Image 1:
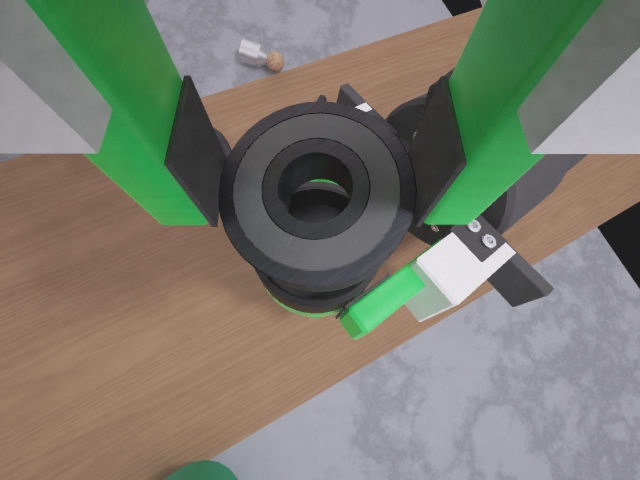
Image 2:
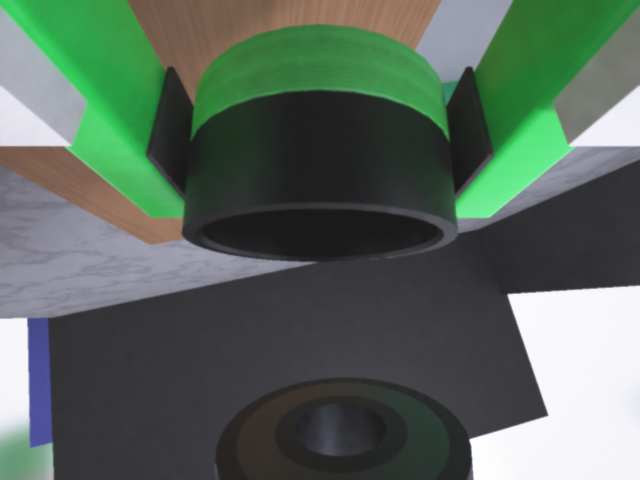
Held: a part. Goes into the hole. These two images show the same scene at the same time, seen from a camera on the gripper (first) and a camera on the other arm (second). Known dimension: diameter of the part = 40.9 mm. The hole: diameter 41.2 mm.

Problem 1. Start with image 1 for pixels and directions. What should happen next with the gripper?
Swing the part's tail end 5 deg to the right and 8 deg further from the camera, pivoting on its leading end. Move the part 4.4 mm further from the camera. Then slide it straight in.
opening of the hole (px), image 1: (316, 239)
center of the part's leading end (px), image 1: (319, 208)
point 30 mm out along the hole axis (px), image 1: (319, 195)
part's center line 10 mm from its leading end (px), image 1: (316, 192)
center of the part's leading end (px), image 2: (340, 425)
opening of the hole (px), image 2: (320, 244)
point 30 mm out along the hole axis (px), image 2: (320, 422)
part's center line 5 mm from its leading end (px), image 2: (342, 455)
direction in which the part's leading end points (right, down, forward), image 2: [-0.05, -1.00, 0.05]
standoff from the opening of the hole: 31.4 mm
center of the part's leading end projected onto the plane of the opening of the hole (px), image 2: (338, 247)
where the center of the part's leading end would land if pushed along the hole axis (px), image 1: (316, 250)
